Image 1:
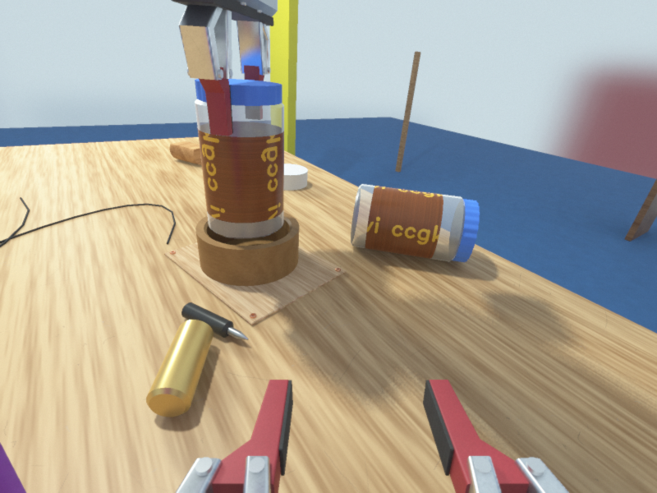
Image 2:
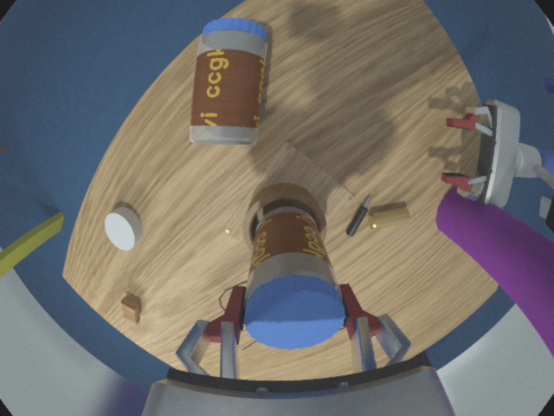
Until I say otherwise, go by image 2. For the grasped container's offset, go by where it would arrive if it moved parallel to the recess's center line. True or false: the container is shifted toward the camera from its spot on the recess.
False

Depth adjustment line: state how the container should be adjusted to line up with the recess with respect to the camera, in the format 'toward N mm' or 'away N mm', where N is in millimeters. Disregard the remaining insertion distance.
toward 1 mm

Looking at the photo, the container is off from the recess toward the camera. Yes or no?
No
